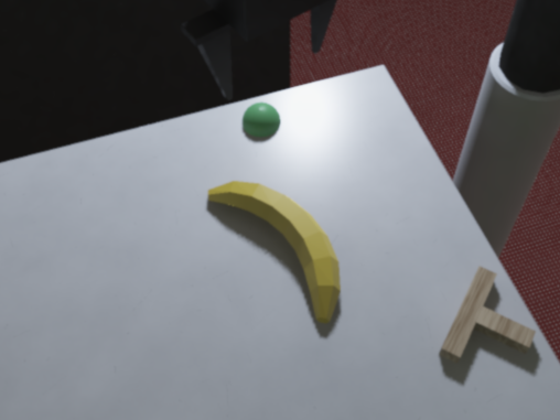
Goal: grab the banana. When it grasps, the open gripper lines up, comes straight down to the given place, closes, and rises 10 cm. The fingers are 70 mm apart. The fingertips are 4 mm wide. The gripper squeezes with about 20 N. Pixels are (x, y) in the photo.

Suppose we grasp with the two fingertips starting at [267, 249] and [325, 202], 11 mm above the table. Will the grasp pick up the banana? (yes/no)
yes
